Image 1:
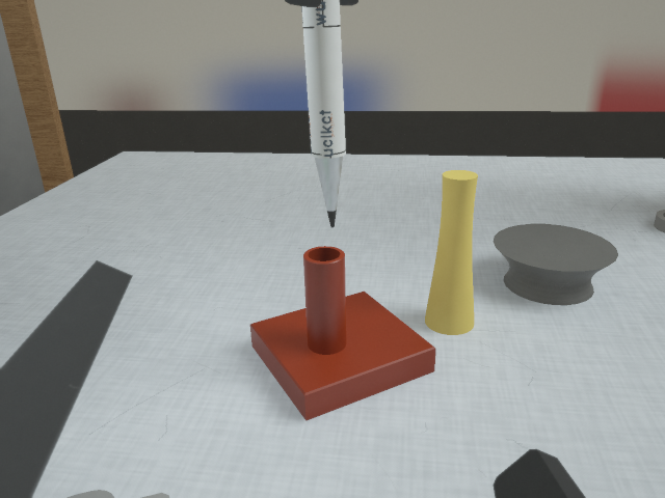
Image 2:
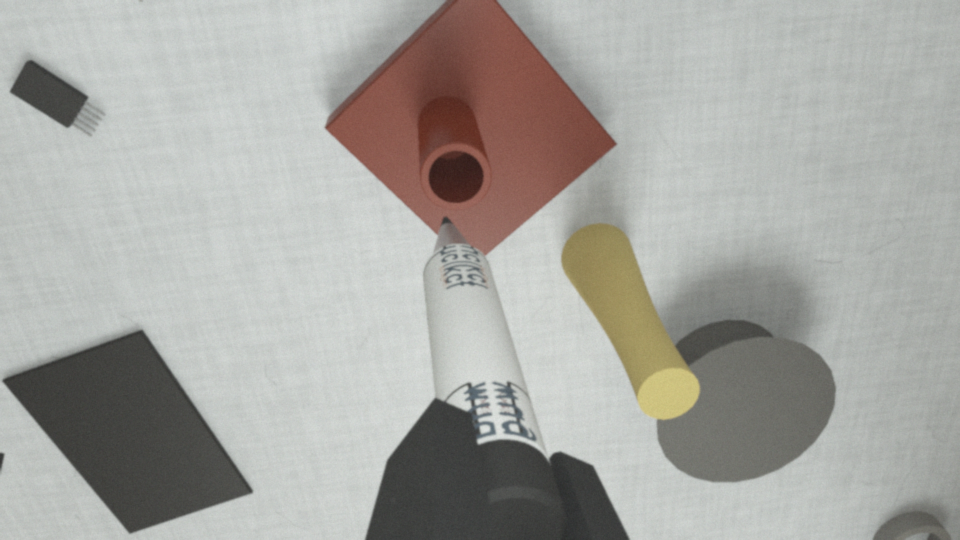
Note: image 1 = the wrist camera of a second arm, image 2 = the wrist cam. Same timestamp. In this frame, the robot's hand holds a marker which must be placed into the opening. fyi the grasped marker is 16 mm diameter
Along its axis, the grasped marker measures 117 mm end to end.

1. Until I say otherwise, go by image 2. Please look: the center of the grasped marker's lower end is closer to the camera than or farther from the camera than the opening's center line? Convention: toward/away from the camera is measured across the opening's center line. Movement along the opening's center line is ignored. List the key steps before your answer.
Image 2: leading end at (445, 219), opening at (456, 177)
Image 1: leading end at (332, 227), opening at (324, 254)
Let g be the gap along the axis, d the offset away from image 2's camera, and s the offset to the right in image 2
s ≈ -4.7 mm
In image 2 it looks 10.9 mm out along the axis: 0.35 g + 0.94 d + 0.03 s = 10.9
In image 1 it looks 13.2 mm out along the axis: 0.91 g - 0.06 d + 0.42 s = 13.2
Solving: g = 17.0 mm, d = 5.4 mm
Final answer: farther
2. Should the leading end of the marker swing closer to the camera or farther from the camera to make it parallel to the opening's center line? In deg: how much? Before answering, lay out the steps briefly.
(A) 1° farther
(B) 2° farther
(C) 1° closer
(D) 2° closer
If it were straight, the marker would be seen about 23° from end-on
It's seen about 22° from end-on
Its back end leans 23 - 22 = 1° closer to the camera, so its leading end points farther from the camera
Final answer: C
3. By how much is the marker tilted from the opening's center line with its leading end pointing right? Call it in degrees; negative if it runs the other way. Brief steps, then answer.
Leading end at (445, 219)
50 mm back along its center line: (462, 303)
If it were straight, that would be at (456, 310)
The difference has a component of 7.3 px right
At about 4.61 px/mm, that's 7.3 / 4.61 = 1.6 mm
Its back end leans asin(1.6 / 50) = 2° that way, so its leading end points left
Final answer: -2
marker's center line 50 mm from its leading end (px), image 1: (327, 124)
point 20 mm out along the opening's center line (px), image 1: (322, 217)
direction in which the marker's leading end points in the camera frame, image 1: [0.05, 0.92, 0.38]
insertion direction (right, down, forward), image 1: [0.02, 0.91, 0.41]
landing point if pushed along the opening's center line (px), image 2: (443, 196)
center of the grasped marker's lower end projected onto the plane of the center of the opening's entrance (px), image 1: (333, 258)
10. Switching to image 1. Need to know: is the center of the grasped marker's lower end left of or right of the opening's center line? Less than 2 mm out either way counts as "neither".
right
